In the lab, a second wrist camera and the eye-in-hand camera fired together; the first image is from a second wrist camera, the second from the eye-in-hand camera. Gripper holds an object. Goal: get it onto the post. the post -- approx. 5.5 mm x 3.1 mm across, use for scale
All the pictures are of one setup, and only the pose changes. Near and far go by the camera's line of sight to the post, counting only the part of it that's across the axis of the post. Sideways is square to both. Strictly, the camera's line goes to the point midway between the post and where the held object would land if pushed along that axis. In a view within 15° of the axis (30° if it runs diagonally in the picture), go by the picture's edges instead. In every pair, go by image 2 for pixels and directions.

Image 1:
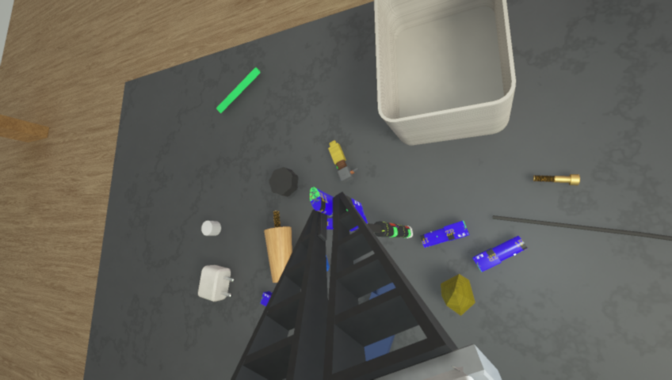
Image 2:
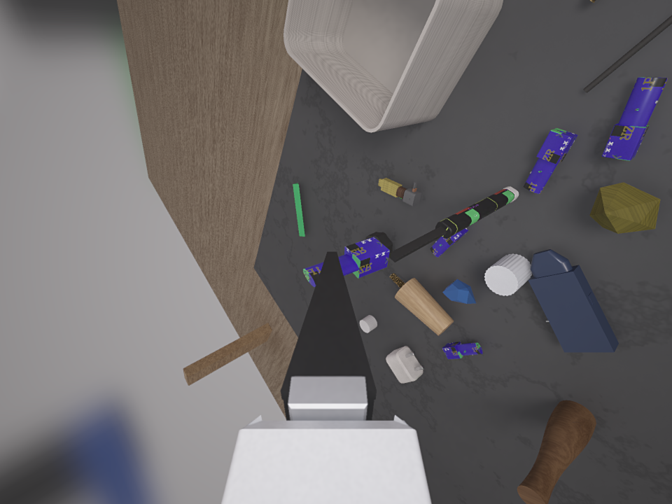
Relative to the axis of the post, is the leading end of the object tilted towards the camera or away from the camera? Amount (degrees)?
8 deg towards

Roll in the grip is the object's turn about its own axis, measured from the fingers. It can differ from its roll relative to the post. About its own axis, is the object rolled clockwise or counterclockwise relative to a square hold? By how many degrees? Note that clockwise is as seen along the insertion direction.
4 deg clockwise

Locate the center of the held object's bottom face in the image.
(380, 251)

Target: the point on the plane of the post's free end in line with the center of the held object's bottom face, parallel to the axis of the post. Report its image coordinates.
(389, 247)

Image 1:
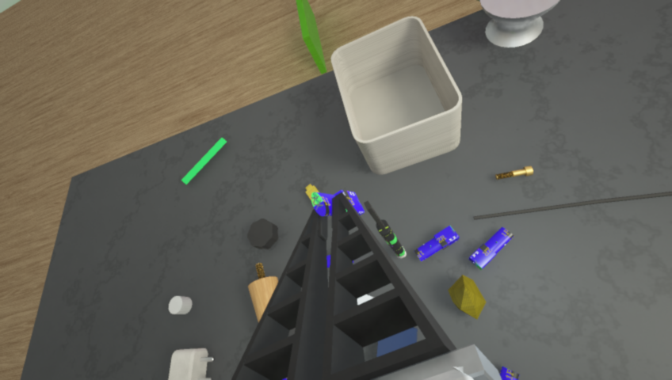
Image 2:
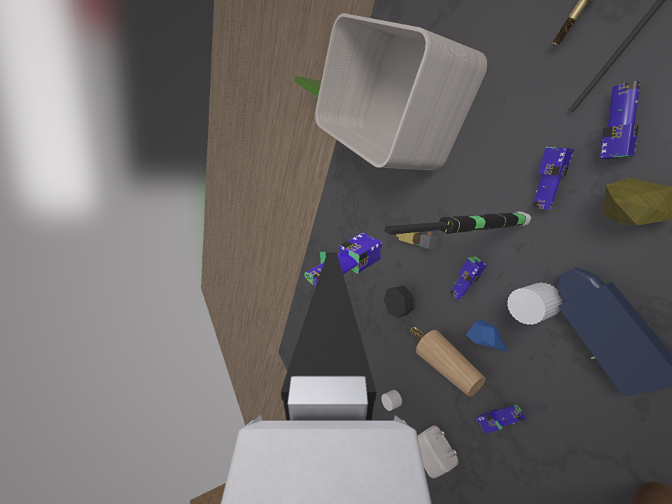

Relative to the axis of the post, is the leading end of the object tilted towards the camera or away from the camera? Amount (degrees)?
6 deg away

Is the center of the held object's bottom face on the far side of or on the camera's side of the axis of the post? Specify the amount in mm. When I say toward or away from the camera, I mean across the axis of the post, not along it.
3 mm to the far side

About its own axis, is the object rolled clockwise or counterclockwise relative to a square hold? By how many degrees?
0 deg

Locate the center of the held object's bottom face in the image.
(371, 245)

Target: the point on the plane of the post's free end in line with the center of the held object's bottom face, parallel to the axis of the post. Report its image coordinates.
(384, 244)

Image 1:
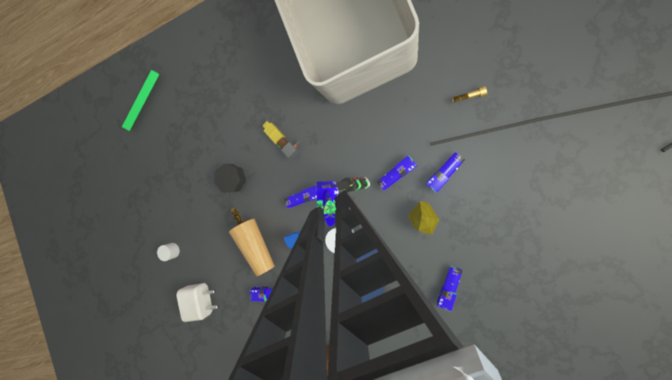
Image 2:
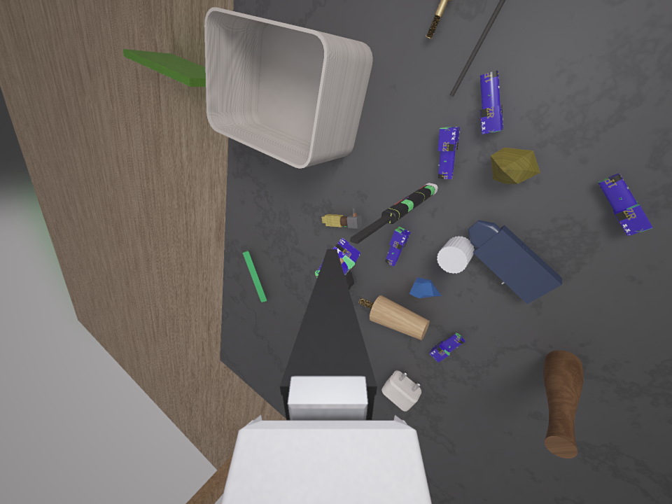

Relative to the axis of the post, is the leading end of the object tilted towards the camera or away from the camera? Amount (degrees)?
20 deg away

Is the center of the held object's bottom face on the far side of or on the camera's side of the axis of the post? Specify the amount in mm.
0 mm

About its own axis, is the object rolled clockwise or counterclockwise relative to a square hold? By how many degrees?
34 deg clockwise

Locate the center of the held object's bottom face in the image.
(345, 252)

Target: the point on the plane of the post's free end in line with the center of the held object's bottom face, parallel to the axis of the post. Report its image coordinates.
(357, 244)

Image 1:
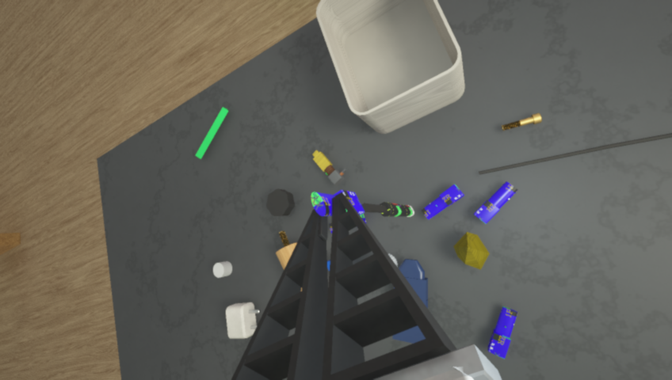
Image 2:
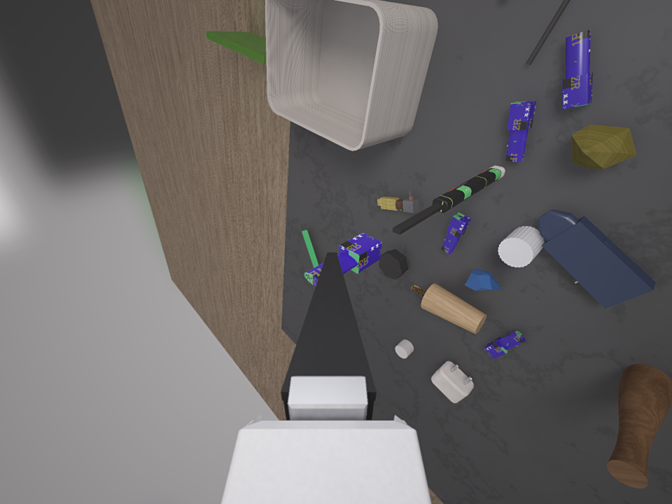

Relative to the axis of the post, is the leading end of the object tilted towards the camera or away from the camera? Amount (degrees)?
0 deg

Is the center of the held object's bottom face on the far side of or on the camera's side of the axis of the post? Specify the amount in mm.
0 mm

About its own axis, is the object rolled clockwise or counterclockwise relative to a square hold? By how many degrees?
0 deg

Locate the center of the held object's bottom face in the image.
(371, 245)

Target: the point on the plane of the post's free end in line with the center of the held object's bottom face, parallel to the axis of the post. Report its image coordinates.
(396, 231)

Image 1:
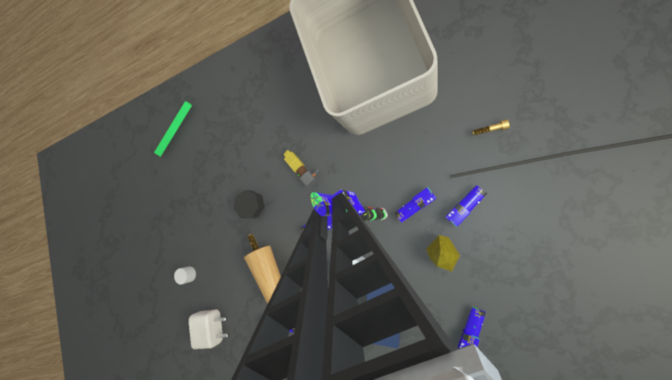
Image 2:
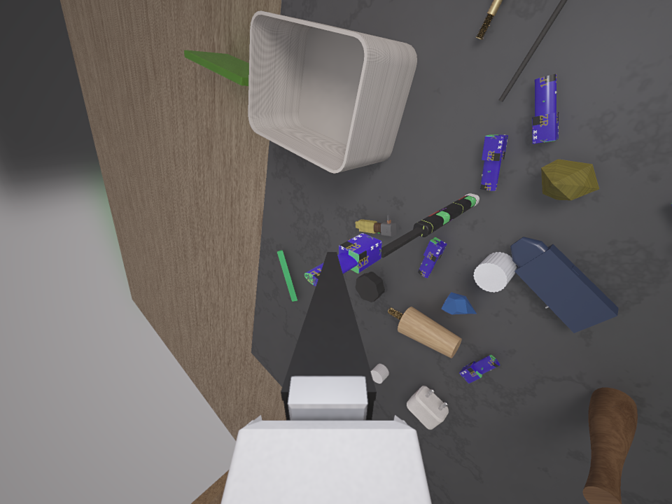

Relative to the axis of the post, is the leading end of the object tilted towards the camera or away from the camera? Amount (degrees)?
6 deg towards

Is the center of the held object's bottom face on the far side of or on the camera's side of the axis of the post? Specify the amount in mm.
7 mm to the camera's side

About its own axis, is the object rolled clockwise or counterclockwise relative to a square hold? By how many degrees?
3 deg counterclockwise

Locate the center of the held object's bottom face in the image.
(371, 245)

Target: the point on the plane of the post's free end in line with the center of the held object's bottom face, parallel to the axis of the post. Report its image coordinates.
(382, 239)
